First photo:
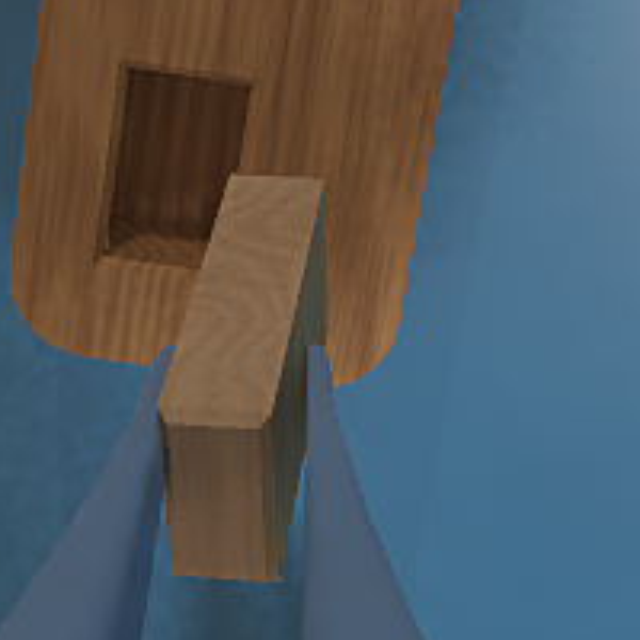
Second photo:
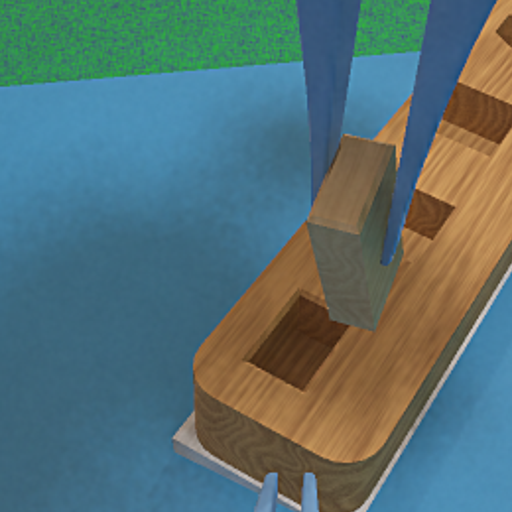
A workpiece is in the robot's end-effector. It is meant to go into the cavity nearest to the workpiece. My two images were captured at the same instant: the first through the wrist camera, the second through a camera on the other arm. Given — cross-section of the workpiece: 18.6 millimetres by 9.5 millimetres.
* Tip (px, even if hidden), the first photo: (281, 249)
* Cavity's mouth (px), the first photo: (175, 174)
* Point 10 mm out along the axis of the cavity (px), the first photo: (169, 200)
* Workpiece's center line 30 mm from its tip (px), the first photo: (234, 438)
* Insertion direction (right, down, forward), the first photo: [0.01, -0.26, 0.97]
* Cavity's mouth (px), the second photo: (301, 338)
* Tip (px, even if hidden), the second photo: (367, 288)
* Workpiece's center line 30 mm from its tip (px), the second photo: (355, 207)
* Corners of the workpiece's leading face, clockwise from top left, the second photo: (363, 250), (397, 259), (371, 328), (336, 319)
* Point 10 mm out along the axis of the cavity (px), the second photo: (305, 311)
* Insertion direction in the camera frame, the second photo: [-0.09, 0.58, 0.81]
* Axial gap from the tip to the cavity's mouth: 25.1 mm
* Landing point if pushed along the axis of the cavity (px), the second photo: (352, 359)
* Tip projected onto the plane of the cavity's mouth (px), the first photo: (284, 179)
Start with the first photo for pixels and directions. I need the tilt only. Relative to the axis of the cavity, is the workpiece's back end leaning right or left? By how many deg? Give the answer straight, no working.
Left, 5°
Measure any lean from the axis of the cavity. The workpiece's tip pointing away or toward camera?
toward
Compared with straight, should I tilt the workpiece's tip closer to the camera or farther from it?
Farther from the camera.
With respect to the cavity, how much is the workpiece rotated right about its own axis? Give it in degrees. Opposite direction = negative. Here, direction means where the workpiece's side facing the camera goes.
-9
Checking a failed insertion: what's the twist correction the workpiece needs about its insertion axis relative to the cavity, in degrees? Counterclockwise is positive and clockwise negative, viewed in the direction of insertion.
-9°
